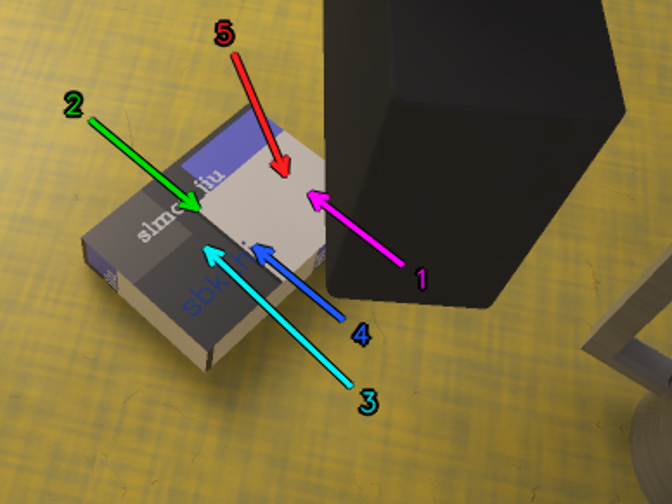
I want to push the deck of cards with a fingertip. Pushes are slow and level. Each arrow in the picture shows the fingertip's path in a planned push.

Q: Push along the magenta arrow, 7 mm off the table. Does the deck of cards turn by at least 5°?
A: Yes.
